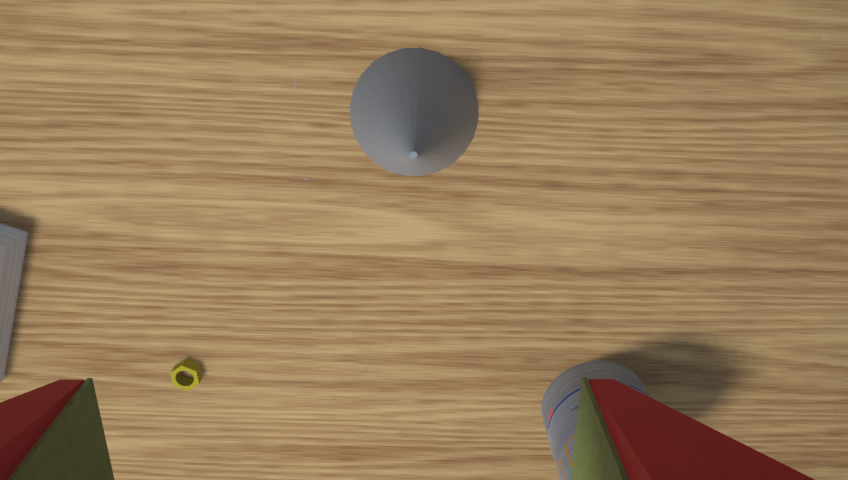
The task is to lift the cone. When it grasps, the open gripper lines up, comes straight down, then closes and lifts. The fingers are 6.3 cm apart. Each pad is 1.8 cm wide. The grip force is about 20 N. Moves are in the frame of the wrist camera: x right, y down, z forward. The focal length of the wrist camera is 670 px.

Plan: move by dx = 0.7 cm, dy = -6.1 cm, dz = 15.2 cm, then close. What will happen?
It's held firmly, and lifts cleanly.

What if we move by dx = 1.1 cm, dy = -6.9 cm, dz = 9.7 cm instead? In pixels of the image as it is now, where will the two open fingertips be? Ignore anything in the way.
(309, 83) and (534, 83)

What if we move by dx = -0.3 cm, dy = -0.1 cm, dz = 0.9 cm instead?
(113, 408) and (540, 407)

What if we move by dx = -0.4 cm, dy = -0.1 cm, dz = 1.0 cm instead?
(108, 406) and (534, 405)

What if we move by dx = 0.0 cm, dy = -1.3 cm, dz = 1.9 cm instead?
(159, 316) and (549, 316)

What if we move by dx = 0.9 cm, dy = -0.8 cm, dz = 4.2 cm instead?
(255, 331) and (574, 331)
